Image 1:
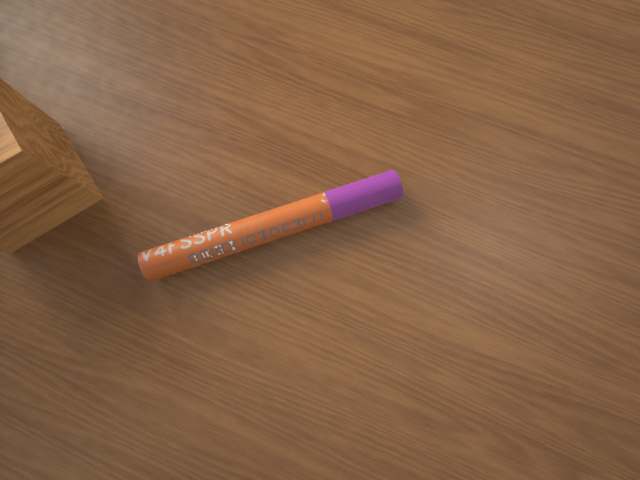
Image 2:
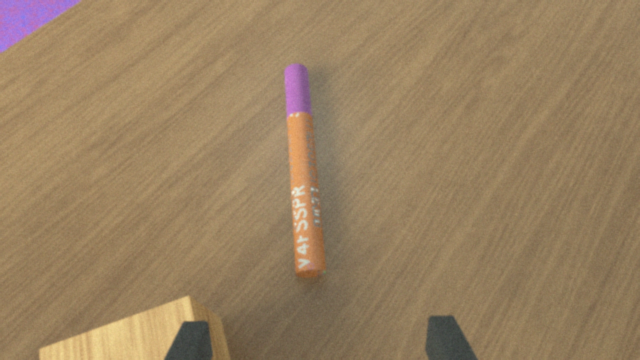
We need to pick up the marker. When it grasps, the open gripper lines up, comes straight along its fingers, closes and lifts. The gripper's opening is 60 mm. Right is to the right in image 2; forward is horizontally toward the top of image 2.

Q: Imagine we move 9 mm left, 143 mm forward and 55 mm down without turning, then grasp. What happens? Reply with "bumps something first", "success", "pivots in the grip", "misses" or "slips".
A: misses

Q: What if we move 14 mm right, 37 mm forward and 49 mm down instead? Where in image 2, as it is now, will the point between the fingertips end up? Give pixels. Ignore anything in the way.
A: [351, 258]

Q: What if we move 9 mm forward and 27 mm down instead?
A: [319, 316]

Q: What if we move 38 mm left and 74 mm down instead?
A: [232, 356]
